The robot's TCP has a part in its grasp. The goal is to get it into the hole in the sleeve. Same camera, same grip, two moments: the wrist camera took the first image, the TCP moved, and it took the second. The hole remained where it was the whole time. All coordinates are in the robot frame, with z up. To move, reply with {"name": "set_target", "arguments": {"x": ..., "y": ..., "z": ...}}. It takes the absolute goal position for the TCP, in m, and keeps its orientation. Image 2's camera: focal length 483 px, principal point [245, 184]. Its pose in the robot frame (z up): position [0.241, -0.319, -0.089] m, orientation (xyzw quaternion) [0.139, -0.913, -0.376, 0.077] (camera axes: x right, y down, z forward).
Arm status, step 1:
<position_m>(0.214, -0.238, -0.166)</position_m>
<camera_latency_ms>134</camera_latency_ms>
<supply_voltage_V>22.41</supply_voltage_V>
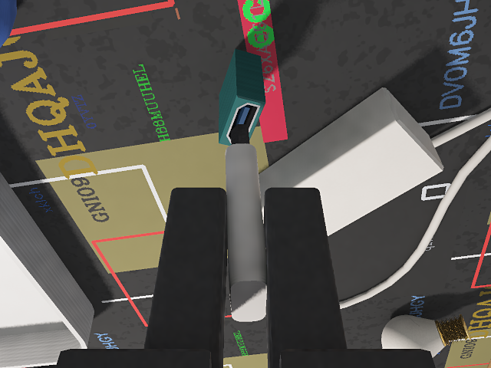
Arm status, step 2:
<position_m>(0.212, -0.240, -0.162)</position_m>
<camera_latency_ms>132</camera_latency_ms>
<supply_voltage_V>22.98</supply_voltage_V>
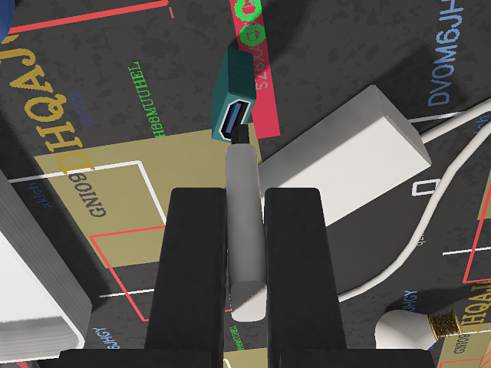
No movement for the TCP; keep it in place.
{"name": "set_target", "arguments": {"x": 0.212, "y": -0.240, "z": -0.162}}
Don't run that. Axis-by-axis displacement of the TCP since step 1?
(-0.002, -0.002, 0.004)
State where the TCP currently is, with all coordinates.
(0.212, -0.240, -0.162)
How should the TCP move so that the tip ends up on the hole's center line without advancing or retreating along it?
{"name": "set_target", "arguments": {"x": 0.212, "y": -0.236, "z": -0.162}}
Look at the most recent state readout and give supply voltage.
22.98 V
